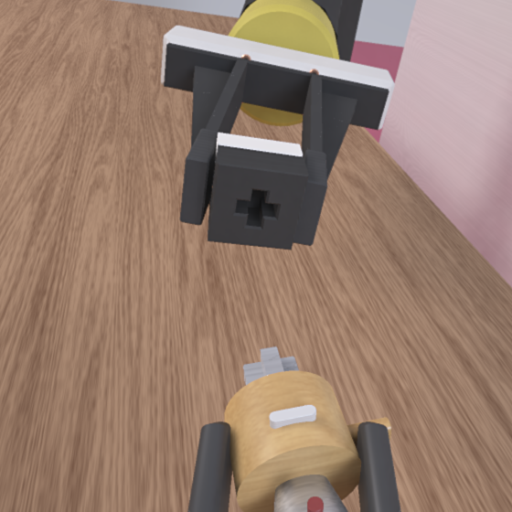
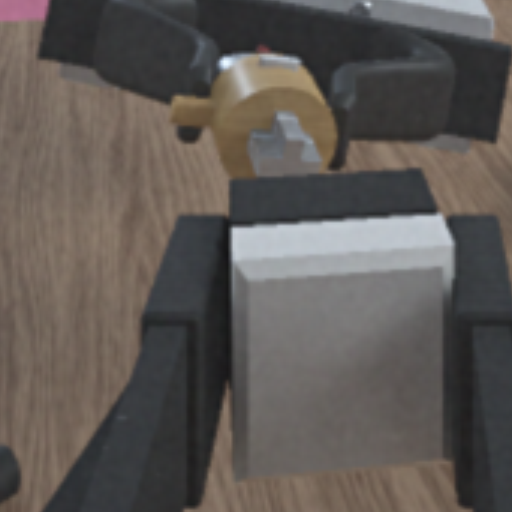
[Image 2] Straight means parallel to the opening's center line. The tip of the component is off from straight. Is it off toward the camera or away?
away

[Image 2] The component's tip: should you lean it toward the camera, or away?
toward

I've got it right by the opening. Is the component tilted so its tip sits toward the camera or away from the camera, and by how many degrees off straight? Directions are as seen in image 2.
Tip away from the camera, 3.4°

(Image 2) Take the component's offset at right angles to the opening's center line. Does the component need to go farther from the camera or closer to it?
Closer to the camera, by 8.3 mm.

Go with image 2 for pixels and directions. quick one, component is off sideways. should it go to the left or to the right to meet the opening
to the right

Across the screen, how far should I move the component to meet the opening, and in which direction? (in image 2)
2.7 mm to the right

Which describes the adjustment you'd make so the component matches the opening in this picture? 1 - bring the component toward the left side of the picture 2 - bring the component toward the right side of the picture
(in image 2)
2

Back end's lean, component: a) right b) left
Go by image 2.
b

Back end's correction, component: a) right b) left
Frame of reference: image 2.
a
